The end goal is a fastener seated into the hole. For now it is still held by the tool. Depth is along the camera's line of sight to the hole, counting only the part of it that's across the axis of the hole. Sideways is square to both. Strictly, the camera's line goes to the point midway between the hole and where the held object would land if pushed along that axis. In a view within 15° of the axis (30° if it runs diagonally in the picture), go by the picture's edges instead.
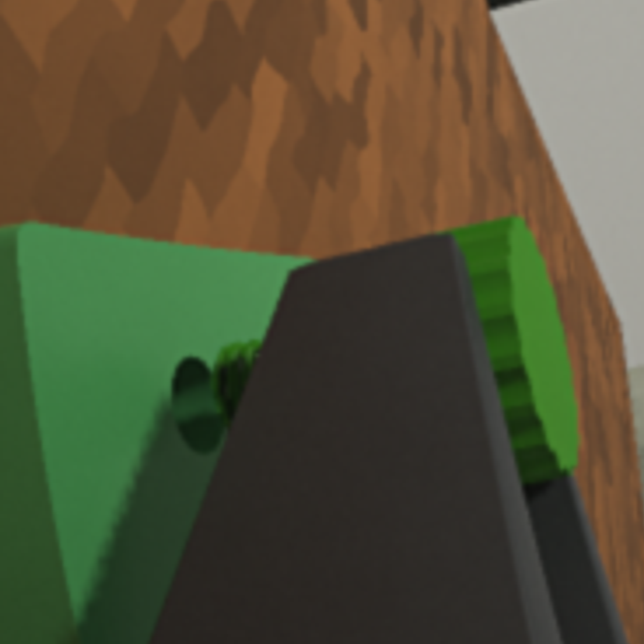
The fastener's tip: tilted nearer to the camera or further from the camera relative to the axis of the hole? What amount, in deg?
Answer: nearer, 2.1°
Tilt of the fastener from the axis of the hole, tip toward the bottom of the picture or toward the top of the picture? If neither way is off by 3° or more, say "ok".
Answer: ok
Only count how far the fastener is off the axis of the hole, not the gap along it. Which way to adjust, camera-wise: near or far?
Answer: Far.
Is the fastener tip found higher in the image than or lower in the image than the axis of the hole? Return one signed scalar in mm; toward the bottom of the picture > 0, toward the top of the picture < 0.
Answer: -1.0
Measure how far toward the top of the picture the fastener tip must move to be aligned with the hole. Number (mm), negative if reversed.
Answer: -1.0
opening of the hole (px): (198, 405)
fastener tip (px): (235, 392)
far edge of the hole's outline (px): (223, 402)
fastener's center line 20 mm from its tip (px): (402, 370)
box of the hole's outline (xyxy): [170, 356, 224, 454]
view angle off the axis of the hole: 59.6°
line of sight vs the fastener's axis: 63.8°
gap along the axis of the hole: 6.6 mm
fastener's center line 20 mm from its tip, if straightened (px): (399, 368)
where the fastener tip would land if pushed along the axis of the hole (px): (185, 398)
